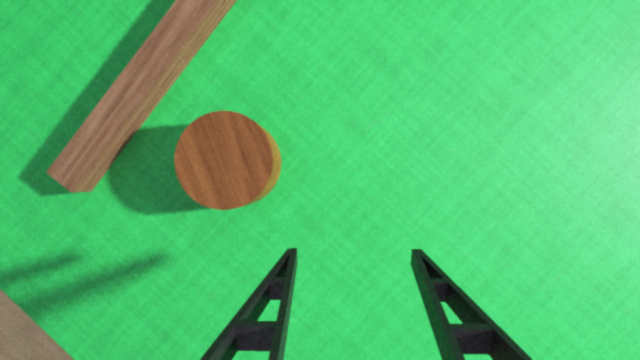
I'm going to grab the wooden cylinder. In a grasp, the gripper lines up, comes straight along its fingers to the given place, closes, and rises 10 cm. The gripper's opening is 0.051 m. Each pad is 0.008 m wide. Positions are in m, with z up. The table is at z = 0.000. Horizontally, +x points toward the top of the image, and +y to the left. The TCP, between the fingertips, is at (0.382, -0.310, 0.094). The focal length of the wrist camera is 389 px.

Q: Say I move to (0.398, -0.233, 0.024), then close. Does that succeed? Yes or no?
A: No

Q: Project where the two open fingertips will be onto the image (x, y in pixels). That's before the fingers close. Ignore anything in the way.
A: (187, 208) and (267, 209)

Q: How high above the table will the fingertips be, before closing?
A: 0.024 m
